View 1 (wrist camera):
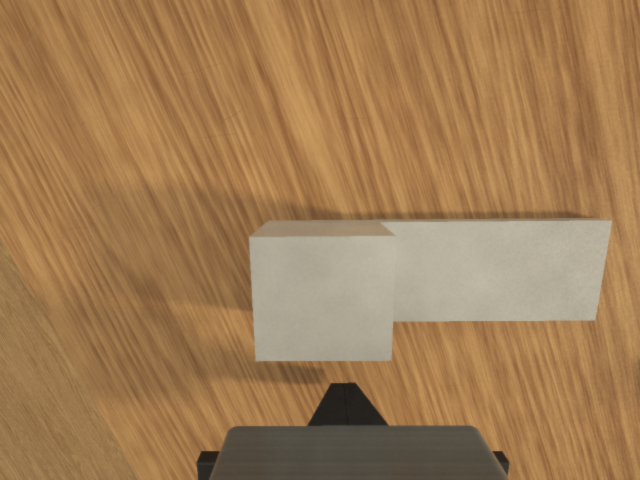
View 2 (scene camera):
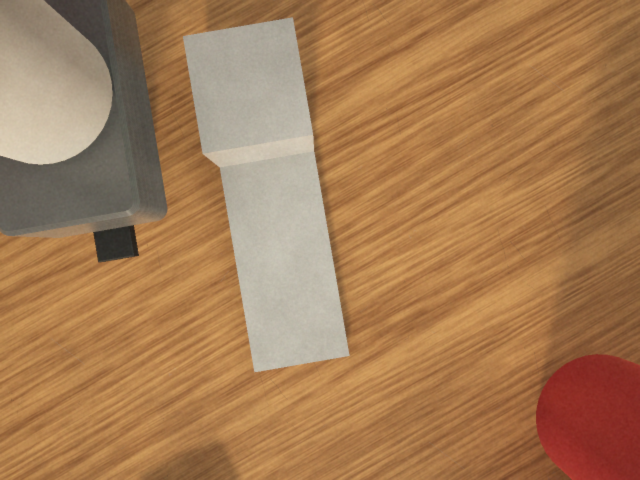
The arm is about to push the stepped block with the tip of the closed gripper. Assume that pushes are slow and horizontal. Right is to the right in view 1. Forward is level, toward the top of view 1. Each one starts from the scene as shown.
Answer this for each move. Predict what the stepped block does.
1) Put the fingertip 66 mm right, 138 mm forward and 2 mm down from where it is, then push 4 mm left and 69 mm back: It slides, and turns clockwise by about 20° (seen from above).
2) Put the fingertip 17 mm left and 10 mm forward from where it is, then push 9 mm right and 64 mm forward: It slides, and turns clockwise by about 15° (seen from above).
